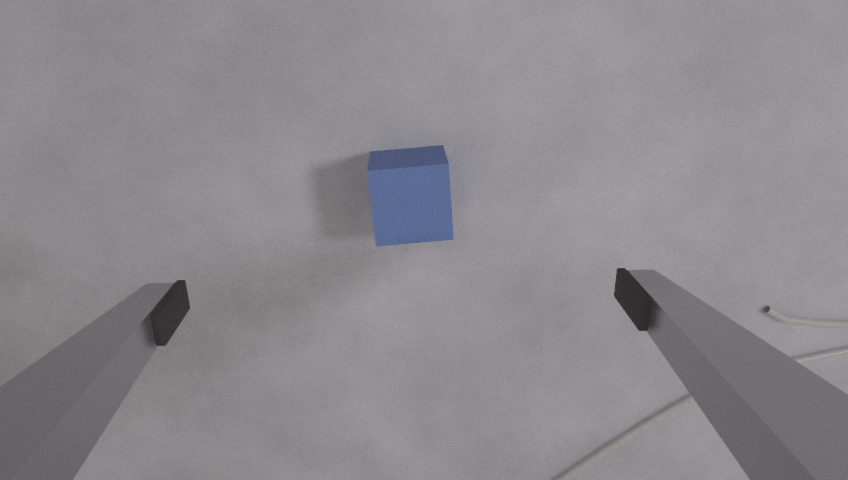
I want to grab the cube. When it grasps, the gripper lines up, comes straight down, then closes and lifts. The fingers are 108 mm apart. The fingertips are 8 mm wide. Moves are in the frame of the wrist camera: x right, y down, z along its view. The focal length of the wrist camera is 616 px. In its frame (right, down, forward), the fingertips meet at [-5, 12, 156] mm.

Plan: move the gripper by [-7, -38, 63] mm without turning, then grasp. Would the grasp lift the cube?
Yes

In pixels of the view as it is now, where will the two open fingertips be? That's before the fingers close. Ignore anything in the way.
[238, 171] and [541, 164]

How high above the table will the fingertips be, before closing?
8 mm

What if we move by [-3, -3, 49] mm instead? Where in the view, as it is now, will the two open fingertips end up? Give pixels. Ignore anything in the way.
[236, 270] and [561, 262]

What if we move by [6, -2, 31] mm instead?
[249, 279] and [604, 269]
